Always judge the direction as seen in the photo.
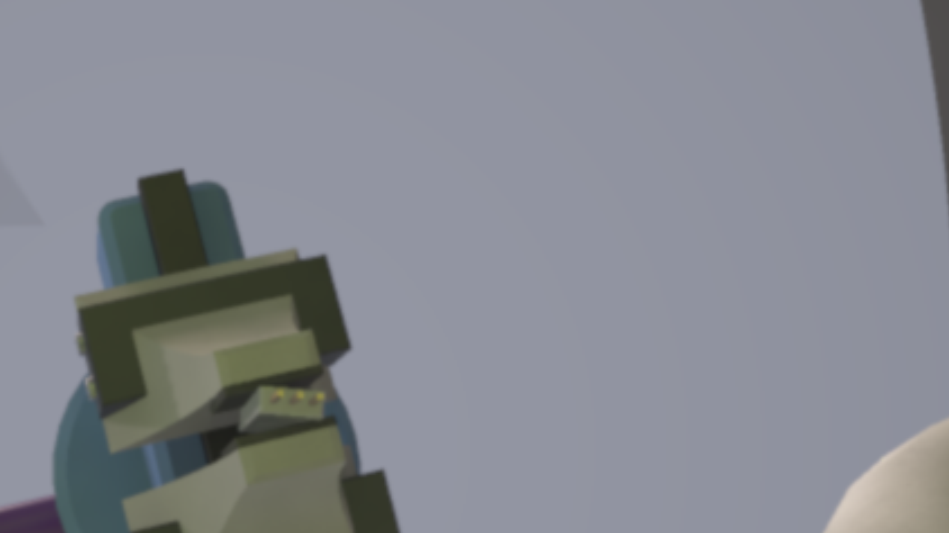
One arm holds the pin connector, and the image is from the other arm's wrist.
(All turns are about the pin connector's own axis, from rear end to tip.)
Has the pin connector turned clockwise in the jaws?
yes
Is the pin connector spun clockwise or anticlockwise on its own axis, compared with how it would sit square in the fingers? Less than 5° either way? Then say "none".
clockwise
